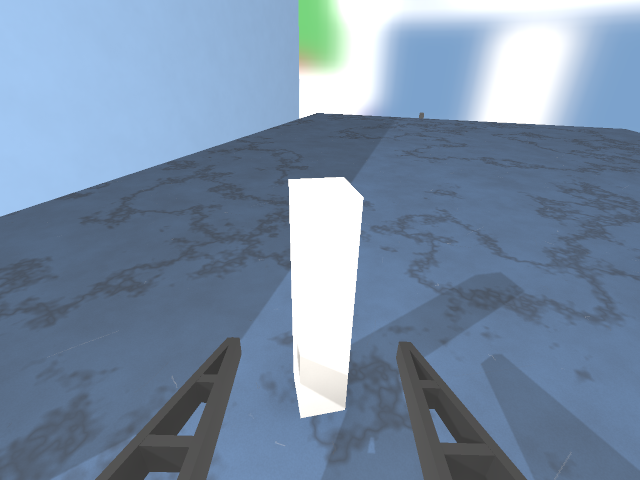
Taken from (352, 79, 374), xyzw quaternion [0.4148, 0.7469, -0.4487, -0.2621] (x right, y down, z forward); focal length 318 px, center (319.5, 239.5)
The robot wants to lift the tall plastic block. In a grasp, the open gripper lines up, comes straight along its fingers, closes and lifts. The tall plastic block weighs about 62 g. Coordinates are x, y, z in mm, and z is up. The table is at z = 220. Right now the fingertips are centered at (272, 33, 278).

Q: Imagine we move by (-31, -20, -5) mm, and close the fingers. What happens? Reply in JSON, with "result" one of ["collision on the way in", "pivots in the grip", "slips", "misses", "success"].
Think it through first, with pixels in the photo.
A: Open fingertips: (255, 297) and (378, 300)
Their height above the table: 53 mm
Way in: clear.
The fingers overlap it by 28 mm from their tips.
Width at the pads: 26 mm
Once gripped, the pads press on it head-on.
Weight: about 62 g
Center of mass: (320, 308)
The pads can hold that.
Answer: {"result": "success"}
